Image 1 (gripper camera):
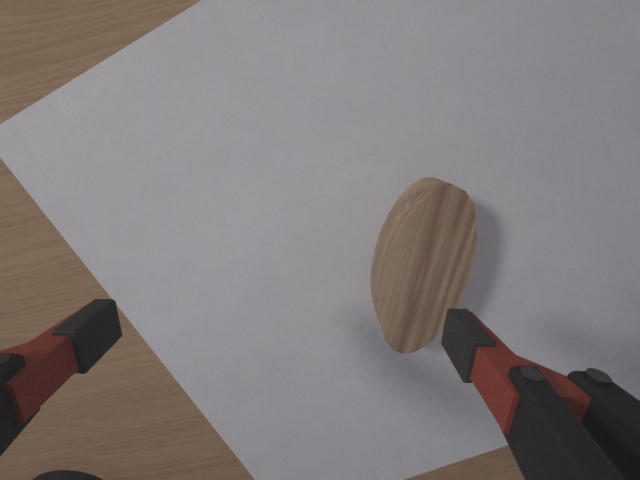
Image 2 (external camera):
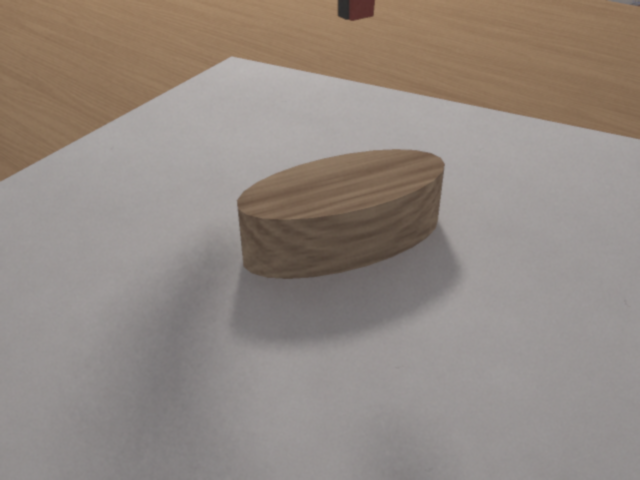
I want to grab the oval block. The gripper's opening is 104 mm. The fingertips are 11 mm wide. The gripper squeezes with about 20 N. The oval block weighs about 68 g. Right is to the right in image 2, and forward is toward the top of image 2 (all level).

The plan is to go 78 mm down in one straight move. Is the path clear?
No
